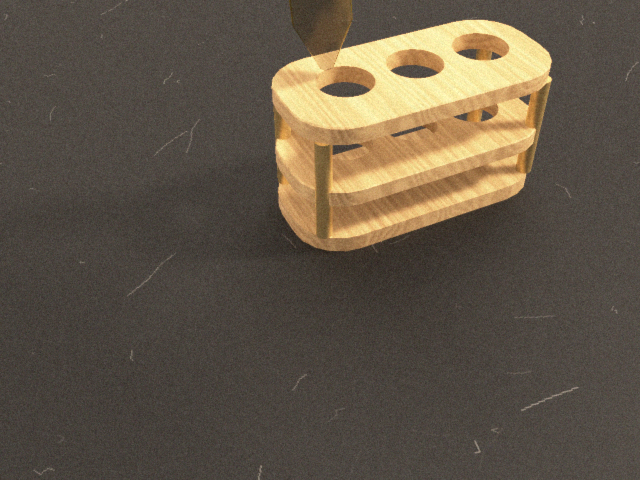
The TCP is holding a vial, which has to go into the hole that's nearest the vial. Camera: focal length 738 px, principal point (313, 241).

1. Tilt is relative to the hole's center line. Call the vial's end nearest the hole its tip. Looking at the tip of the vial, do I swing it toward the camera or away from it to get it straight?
Toward
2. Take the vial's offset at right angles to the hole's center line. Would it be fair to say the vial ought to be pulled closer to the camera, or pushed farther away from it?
pulled
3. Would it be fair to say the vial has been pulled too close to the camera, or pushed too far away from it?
pushed
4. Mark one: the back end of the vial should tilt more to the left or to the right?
right
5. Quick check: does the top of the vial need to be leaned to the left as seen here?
No.
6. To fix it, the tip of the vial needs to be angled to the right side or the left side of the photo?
It needs to be angled to the left side.
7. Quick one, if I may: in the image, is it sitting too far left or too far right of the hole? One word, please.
left
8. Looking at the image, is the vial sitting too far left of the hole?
Yes
